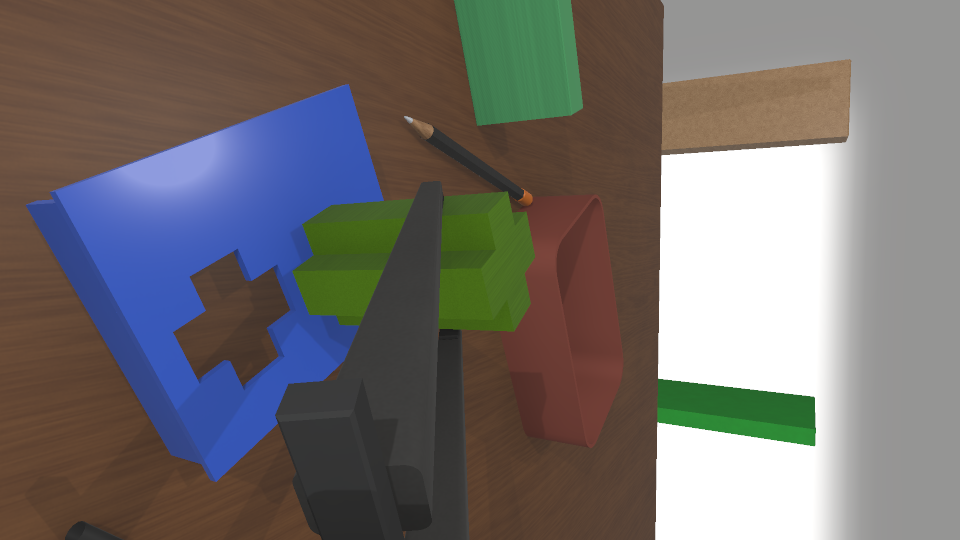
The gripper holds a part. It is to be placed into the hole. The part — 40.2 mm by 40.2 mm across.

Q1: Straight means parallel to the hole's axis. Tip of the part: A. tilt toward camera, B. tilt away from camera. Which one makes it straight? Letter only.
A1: B
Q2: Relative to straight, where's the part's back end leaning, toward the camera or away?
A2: It's leaning away from the camera.
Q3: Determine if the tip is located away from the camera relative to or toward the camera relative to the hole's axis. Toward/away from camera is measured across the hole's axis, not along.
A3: Away
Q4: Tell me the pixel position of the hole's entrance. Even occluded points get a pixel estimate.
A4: [241, 320]
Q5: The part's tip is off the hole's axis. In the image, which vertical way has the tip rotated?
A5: Down
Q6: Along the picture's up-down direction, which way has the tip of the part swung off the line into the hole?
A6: Downward
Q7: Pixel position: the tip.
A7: [335, 265]
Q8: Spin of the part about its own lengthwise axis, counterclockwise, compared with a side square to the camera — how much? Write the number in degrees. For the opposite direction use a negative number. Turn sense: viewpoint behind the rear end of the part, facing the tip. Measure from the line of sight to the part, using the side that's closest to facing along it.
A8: 27
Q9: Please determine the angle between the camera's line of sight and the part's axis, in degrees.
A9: 50°
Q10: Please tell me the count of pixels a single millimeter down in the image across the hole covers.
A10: 3.2
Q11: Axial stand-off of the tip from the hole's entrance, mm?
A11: 8 mm
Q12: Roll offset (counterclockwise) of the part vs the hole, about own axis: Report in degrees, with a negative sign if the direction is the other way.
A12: 0
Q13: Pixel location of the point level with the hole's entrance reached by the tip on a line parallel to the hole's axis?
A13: [320, 265]
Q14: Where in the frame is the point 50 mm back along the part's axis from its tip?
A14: [457, 263]
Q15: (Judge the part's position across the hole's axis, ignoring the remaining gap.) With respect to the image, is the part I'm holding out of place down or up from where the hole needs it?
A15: up
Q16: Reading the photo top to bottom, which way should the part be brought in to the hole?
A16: Toward the bottom
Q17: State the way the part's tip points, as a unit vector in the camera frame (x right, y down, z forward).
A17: [-0.90, 0.01, 0.43]
